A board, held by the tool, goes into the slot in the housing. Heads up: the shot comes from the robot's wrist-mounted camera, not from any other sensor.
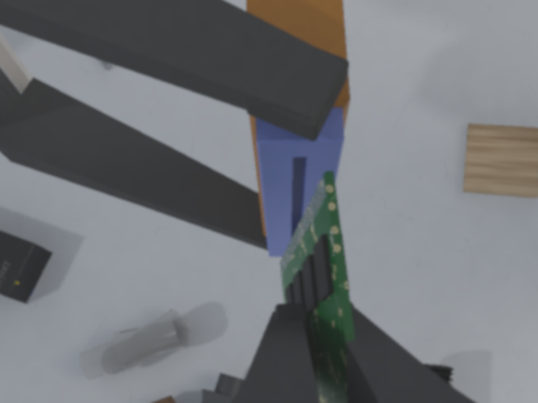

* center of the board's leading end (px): (300, 226)
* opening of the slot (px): (297, 213)
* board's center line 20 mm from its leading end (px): (310, 317)
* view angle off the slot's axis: 70 degrees
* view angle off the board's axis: 74 degrees
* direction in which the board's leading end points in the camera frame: [-0.10, -0.96, 0.27]
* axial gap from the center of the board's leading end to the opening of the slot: 10 mm
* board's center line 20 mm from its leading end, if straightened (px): (304, 317)
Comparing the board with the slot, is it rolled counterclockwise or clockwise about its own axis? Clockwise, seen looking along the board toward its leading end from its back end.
clockwise
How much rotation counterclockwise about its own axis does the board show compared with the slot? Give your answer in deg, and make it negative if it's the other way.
-7
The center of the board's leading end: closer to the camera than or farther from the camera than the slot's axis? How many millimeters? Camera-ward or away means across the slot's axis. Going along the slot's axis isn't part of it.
18 mm closer
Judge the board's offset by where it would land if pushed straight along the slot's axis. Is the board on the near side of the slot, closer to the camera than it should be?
Yes
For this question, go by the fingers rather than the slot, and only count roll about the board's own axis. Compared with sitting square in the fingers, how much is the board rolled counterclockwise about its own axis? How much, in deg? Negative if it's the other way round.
-7
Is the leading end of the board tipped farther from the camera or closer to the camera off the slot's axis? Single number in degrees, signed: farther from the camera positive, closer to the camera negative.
-3
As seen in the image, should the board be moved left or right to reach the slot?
Left
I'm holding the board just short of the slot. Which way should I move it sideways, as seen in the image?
Left.
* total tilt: 4 degrees
